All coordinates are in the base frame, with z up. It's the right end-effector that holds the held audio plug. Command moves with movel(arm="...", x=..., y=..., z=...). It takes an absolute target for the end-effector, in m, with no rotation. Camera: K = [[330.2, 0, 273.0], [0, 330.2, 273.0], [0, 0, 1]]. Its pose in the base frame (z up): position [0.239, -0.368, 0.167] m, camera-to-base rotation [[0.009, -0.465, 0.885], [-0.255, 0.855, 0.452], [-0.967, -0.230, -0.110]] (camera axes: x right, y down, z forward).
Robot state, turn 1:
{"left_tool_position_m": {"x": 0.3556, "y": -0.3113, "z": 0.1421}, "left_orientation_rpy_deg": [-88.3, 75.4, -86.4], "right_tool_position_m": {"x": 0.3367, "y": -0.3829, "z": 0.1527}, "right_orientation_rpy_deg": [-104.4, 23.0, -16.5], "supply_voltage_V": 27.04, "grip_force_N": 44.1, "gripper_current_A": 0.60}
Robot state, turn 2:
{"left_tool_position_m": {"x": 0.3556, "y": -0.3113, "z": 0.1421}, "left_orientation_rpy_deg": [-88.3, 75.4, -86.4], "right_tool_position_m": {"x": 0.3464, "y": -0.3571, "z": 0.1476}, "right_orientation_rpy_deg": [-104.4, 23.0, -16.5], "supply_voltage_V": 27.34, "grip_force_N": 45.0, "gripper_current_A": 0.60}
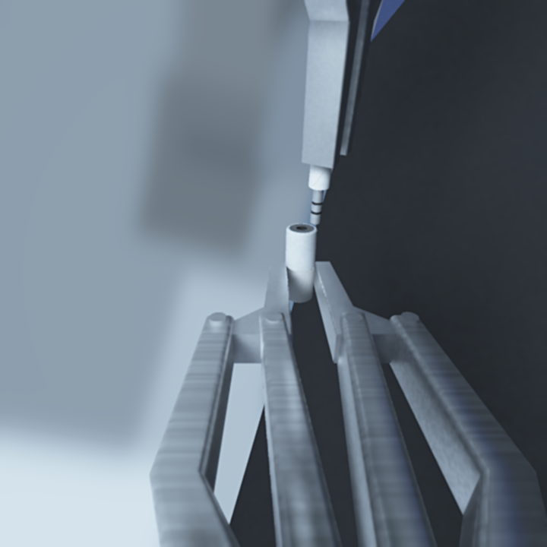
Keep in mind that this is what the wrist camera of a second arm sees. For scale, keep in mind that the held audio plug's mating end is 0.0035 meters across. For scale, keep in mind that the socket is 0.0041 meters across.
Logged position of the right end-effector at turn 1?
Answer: {"x": 0.3367, "y": -0.3829, "z": 0.1527}
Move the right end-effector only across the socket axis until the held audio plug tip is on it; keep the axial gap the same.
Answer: movel(arm="right", x=0.3511, y=-0.3561, z=0.1517)
